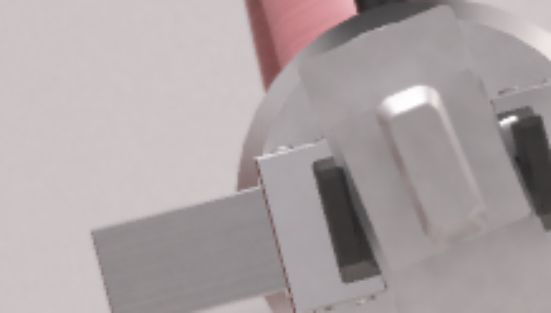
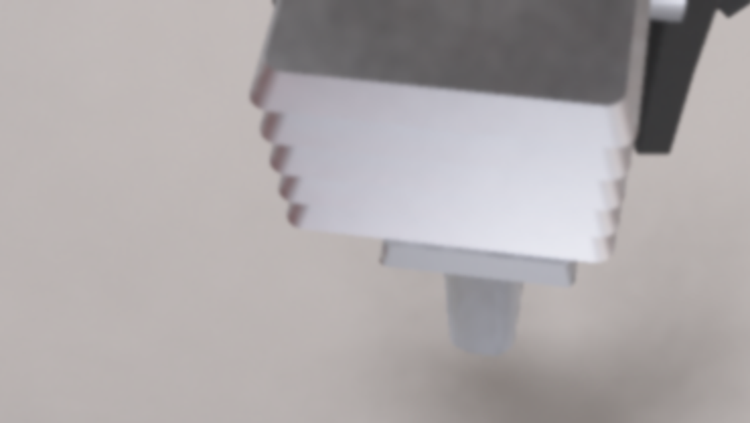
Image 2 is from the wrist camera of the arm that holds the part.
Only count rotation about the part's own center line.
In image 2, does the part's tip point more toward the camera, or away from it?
away
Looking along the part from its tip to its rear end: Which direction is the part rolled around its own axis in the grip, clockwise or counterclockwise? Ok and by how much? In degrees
8 degrees counterclockwise
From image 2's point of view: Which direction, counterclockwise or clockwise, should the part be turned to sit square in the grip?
counterclockwise
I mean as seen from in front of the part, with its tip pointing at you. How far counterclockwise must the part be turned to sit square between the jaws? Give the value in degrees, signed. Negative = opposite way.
-8
